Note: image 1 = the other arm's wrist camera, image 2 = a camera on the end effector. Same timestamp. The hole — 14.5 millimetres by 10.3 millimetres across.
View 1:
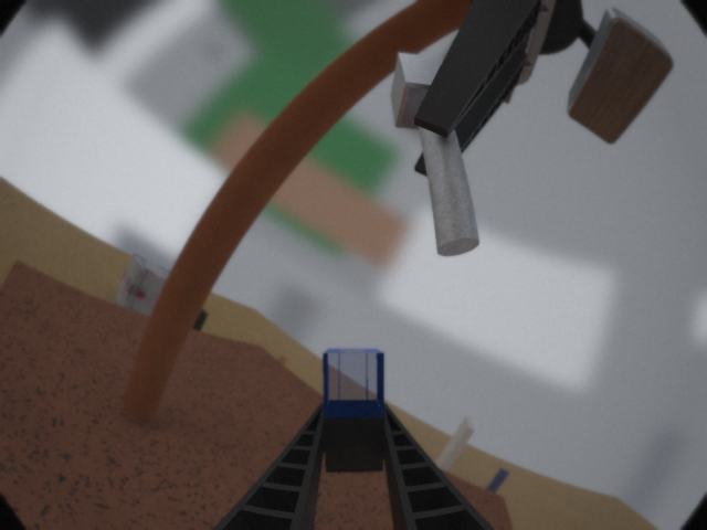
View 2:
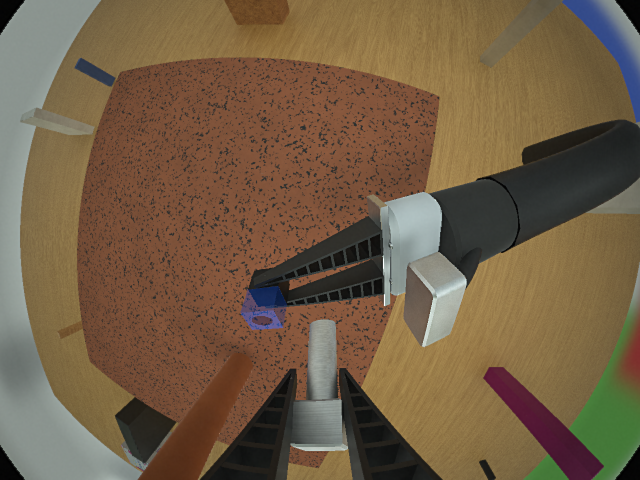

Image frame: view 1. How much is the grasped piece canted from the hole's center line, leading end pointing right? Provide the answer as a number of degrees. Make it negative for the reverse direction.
0
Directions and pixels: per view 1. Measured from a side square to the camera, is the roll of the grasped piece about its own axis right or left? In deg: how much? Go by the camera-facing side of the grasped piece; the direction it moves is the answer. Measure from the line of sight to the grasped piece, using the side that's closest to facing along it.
26° right
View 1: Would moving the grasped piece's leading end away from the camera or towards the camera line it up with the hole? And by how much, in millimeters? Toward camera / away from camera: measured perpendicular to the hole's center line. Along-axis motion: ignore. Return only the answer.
40.8 mm away
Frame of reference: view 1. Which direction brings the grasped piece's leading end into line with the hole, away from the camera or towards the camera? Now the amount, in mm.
40.8 mm away
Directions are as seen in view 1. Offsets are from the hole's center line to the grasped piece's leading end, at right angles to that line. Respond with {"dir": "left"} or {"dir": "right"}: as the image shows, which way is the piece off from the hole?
{"dir": "right"}
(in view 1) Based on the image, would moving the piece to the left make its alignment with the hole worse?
No
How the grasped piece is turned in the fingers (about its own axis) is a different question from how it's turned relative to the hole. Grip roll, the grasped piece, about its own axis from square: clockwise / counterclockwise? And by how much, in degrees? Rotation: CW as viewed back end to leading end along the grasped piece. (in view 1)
13° counterclockwise
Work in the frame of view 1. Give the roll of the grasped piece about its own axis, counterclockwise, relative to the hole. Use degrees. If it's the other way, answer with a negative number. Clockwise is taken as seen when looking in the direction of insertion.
1
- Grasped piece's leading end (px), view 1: [457, 248]
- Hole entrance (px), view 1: [352, 350]
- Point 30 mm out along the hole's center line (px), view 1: [352, 268]
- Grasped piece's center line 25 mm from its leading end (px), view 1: [441, 153]
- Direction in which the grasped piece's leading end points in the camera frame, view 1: [0.01, 0.97, -0.25]
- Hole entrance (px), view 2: [262, 320]
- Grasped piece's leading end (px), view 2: [322, 324]
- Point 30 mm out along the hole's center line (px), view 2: [253, 360]
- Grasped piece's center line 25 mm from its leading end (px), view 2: [322, 371]
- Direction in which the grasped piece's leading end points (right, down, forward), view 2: [0.01, -0.56, 0.83]
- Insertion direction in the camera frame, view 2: [0.01, -0.56, 0.83]
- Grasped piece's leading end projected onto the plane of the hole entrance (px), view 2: [322, 290]
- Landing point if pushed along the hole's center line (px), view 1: [465, 361]
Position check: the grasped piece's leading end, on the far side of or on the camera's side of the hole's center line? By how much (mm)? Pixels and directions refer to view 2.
36.9 mm to the camera's side
